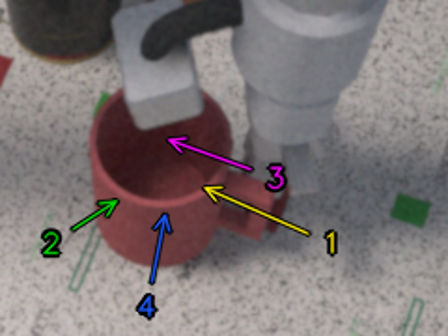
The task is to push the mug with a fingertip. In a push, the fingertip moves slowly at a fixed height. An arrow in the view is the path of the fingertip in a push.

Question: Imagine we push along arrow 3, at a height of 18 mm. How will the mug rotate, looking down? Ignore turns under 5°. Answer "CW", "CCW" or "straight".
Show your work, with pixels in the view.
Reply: The push goes from (251, 169) to (169, 140).
In the view, it goes mostly left.
The center of mass is at (168, 187). Projected to the push's height, it's at (167, 199).
The push's line passes above the center of mass.
Pushing left, above the center of mass, turns it counterclockwise.
Answer: CCW
